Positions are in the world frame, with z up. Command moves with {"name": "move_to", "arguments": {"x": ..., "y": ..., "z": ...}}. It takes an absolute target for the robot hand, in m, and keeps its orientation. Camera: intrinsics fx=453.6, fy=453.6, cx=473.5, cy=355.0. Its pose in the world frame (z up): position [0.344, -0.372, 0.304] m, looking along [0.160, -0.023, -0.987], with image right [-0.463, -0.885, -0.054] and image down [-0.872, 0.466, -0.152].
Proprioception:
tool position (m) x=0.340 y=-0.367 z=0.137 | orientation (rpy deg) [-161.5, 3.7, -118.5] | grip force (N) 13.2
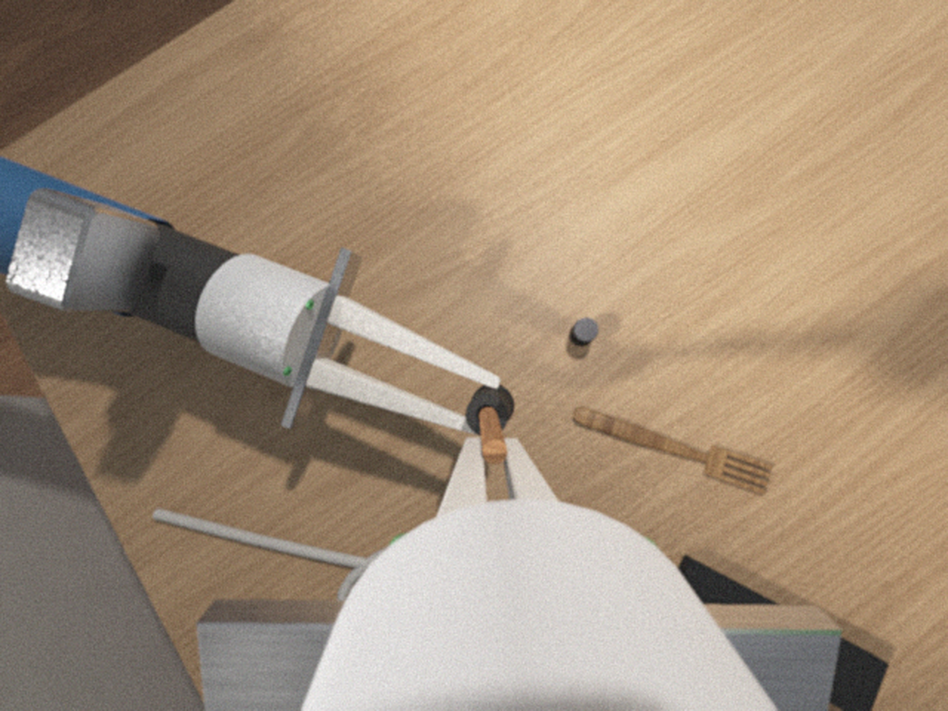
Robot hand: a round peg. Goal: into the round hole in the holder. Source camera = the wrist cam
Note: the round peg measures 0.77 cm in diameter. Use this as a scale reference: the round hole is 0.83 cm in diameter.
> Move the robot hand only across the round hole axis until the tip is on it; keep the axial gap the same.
{"name": "move_to", "arguments": {"x": 0.340, "y": -0.365, "z": 0.137}}
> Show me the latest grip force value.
13.2 N
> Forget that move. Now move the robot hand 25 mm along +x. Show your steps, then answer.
Now at x=0.340 y=-0.367 z=0.137
Move by x=0.025 y=0.000 z=0.000
x: 0.340 + 0.025 = 0.365
y: -0.367 + 0.000 = -0.367
z: 0.137 + 0.000 = 0.137
Final answer: {"name": "move_to", "arguments": {"x": 0.365, "y": -0.367, "z": 0.137}}
